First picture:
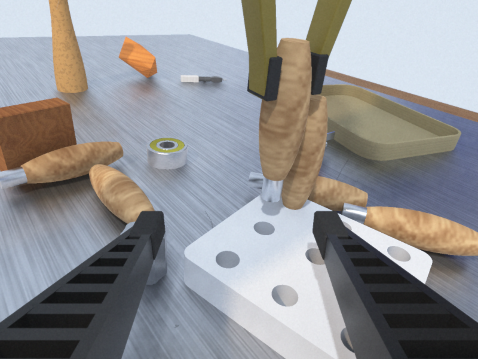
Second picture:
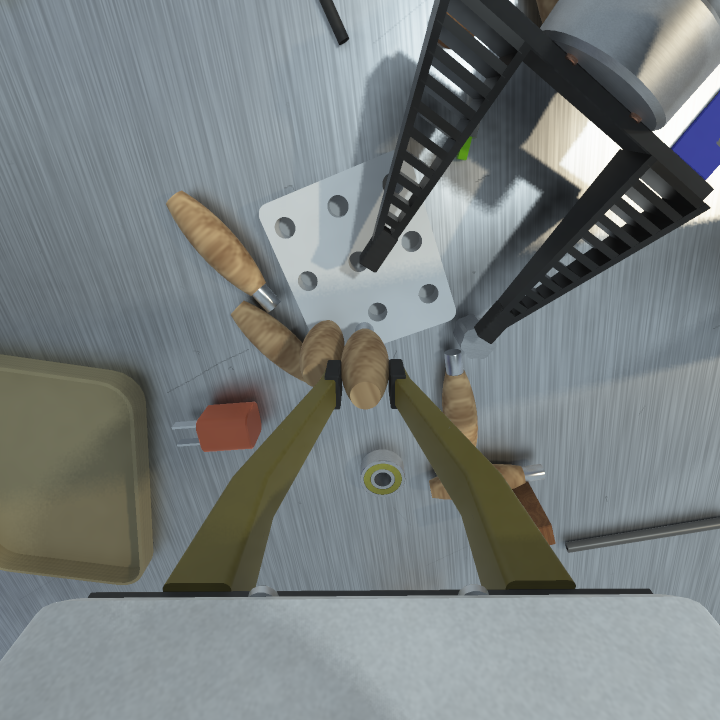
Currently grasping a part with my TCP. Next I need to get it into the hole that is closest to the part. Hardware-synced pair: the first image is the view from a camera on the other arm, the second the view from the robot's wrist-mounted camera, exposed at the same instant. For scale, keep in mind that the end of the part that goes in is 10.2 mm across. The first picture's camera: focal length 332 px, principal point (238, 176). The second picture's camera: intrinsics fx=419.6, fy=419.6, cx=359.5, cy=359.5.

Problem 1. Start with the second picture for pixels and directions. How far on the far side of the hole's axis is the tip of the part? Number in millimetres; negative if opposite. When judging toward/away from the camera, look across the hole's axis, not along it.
7

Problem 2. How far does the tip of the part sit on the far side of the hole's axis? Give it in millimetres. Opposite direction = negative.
7

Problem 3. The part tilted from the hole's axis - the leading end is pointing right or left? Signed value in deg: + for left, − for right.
1

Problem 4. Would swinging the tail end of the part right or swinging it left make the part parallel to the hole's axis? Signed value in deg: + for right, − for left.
-1
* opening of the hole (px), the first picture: (264, 228)
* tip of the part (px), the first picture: (270, 196)
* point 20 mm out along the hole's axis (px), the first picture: (269, 195)
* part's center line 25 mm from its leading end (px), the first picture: (277, 153)
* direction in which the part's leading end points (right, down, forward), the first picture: [-0.08, 0.86, 0.51]
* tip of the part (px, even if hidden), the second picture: (364, 330)
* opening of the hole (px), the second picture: (377, 312)
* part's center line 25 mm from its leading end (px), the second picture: (364, 347)
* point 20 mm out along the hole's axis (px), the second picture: (378, 322)
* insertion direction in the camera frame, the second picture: [0.02, -0.38, 0.92]
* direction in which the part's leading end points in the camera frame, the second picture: [0.01, -0.38, 0.92]
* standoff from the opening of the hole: 13 mm
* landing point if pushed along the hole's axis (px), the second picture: (364, 323)
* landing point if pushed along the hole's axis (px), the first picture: (267, 217)
